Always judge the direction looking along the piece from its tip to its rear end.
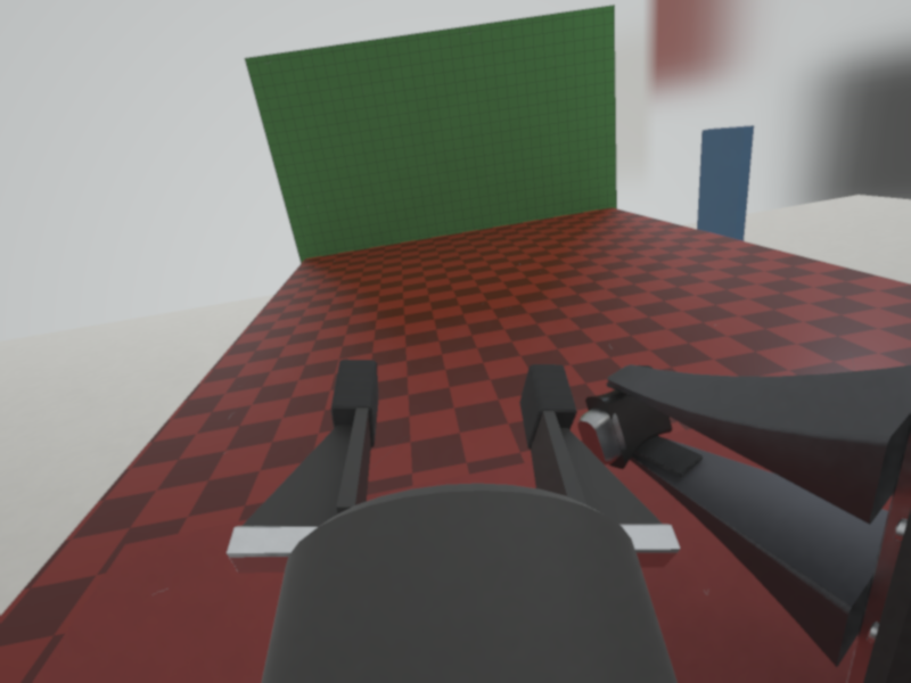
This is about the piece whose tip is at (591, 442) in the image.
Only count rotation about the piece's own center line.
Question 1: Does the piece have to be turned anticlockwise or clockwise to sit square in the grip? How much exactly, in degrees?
Clockwise, 16°

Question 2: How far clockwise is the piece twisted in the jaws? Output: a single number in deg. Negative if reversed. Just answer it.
-16
